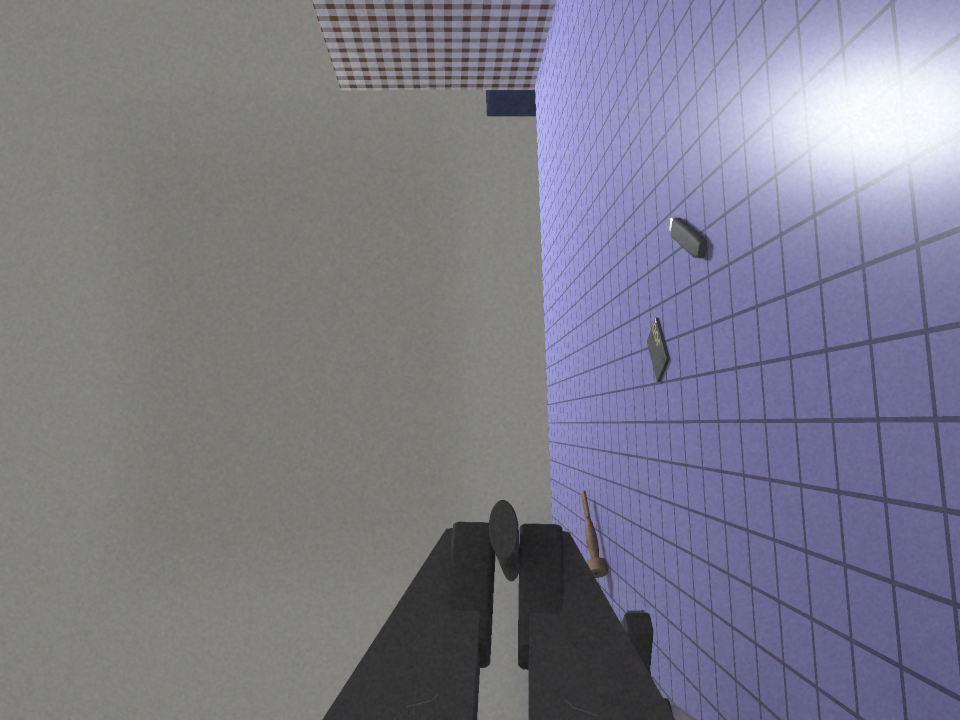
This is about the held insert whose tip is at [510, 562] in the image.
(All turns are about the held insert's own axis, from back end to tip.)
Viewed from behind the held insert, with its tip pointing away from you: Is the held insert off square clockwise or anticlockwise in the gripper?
Anticlockwise
